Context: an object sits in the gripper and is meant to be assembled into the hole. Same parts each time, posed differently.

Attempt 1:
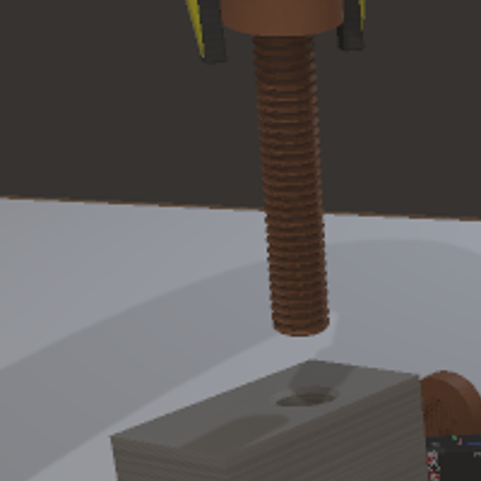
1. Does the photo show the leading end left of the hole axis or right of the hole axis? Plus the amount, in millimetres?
1.5 mm right
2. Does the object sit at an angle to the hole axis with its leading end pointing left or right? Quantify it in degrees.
3° left
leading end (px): (300, 325)

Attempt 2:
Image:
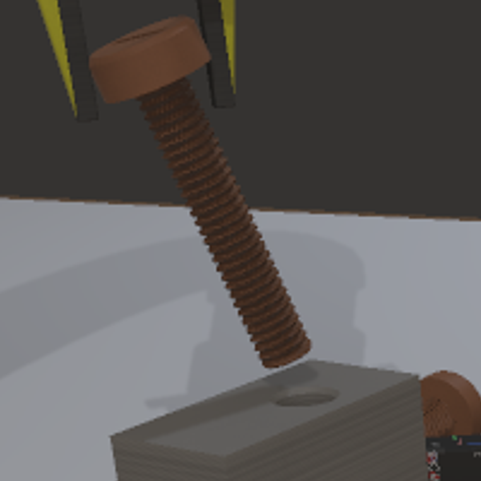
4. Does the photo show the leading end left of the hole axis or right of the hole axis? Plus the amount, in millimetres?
4.3 mm left
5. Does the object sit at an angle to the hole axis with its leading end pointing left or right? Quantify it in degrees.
18° right
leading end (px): (287, 356)

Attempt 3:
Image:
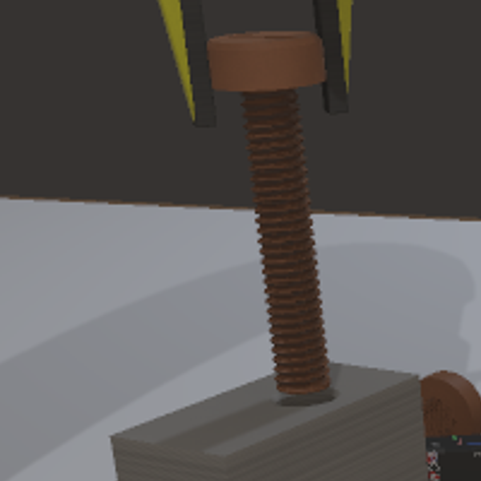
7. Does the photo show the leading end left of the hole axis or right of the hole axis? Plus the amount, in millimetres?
0.0 mm
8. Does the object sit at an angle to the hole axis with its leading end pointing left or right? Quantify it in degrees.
0°
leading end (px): (303, 387)

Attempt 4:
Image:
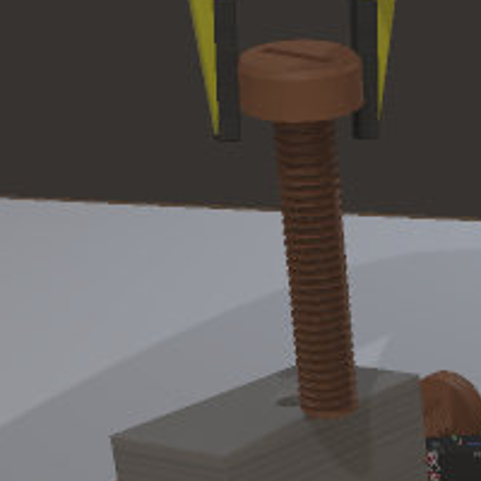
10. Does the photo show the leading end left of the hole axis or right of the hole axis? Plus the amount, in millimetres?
8.0 mm right
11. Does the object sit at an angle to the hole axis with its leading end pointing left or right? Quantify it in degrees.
1° left
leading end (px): (329, 407)

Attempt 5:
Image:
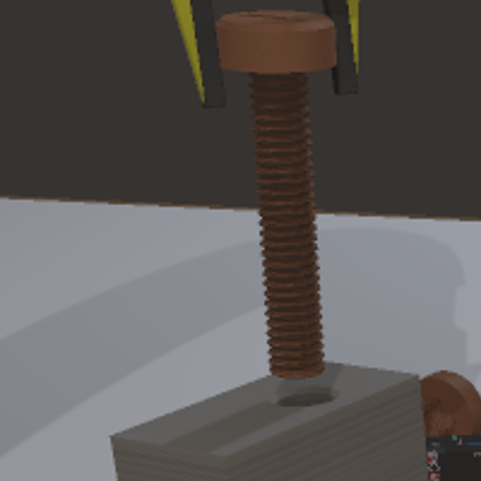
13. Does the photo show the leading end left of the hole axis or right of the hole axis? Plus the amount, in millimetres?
1.6 mm left
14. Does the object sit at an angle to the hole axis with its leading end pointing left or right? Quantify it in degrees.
3° left
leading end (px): (297, 371)

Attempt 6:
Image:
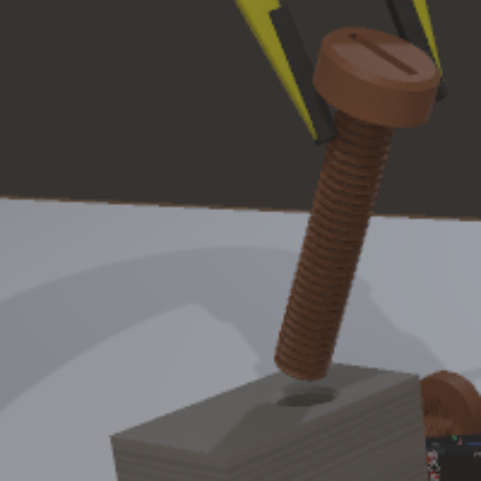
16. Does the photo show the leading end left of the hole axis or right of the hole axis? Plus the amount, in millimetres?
0.2 mm left
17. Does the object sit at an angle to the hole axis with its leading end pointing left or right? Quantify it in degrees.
18° left
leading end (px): (300, 365)

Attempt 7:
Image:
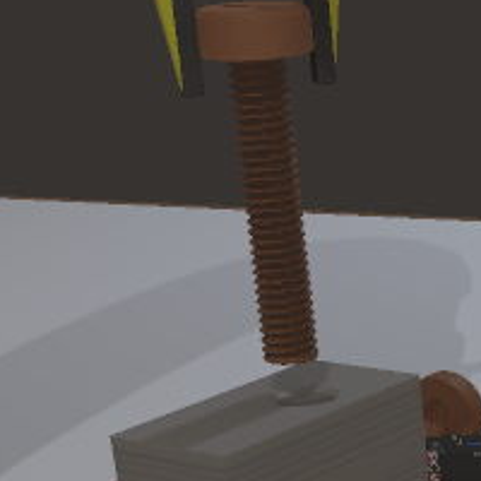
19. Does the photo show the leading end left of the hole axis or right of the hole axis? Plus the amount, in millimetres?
3.1 mm left
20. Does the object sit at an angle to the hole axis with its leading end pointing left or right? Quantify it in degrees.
0°
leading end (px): (291, 357)
